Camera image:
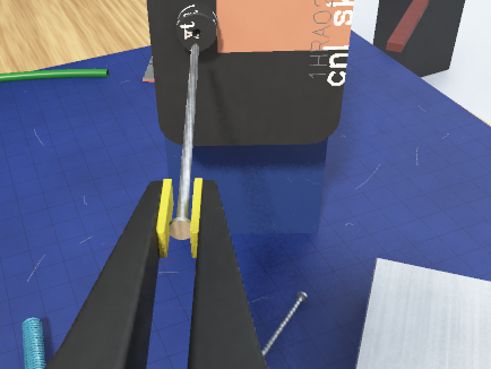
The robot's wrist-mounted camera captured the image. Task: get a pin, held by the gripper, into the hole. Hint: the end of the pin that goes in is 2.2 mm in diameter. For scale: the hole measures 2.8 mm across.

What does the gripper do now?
It's lined up and straight, so guide it straight in.
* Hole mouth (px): (196, 33)
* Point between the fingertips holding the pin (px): (183, 190)
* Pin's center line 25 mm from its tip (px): (192, 86)
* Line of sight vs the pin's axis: 26 degrees
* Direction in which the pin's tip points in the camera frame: [0.04, -0.63, 0.78]
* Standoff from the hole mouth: 6.8 mm
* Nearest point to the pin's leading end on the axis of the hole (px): (195, 43)
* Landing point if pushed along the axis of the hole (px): (196, 33)
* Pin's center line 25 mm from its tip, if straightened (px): (191, 86)
